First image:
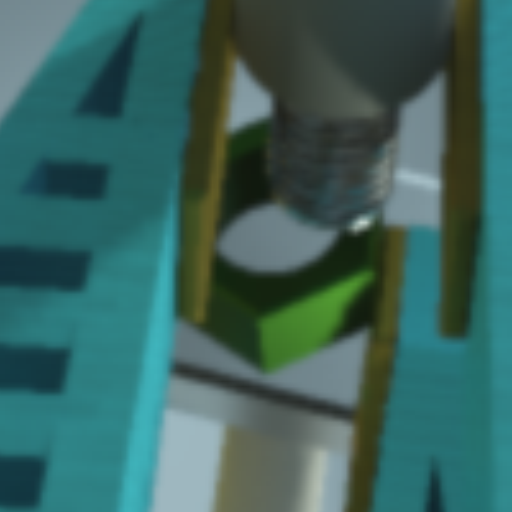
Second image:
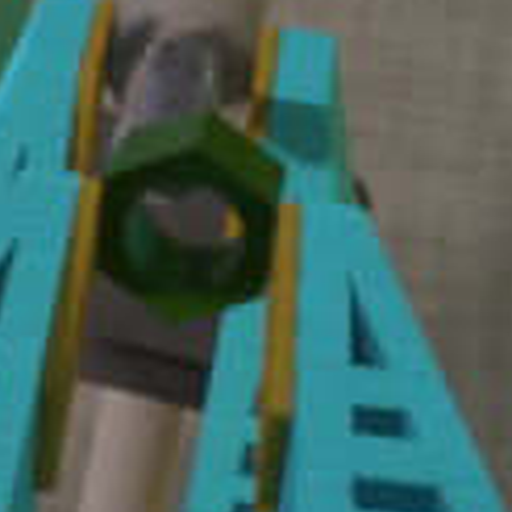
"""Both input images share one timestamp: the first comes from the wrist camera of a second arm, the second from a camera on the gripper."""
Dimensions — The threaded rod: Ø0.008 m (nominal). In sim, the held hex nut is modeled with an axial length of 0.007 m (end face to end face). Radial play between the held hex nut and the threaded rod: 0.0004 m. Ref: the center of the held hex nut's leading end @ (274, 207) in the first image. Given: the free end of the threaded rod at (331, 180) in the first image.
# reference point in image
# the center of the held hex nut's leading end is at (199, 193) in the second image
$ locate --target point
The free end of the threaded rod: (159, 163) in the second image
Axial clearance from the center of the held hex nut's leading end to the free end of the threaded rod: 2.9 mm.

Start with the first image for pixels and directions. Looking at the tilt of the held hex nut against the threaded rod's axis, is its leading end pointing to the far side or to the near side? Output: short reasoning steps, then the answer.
Leading end at (274, 207)
10 mm back along its center line: (282, 292)
If it were straight, that would be at (269, 307)
The difference has a component of 15.4 px to the far side
At about 13.38 px/mm, that's 15.4 / 13.38 = 1.2 mm
Its back end leans asin(1.2 / 10) = 7° that way, so its leading end points to the near side
So: Near side
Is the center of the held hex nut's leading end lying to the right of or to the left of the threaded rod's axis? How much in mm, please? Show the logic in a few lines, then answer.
Leading end at (274, 207), threaded rod at (331, 180)
Gap along the axis ≈ 2.9 mm
Pushed straight on, it lands at (275, 176)
Its miss has a component of 55.9 px left
Scale that way ≈ 16.29 px/mm
Offset = 55.9 / 16.29 = 3.4 mm
So: 3.4 mm left
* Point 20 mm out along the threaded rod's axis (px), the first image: (317, 378)
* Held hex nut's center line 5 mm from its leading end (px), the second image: (187, 225)
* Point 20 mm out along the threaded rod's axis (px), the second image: (122, 332)
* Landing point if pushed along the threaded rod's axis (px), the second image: (203, 171)
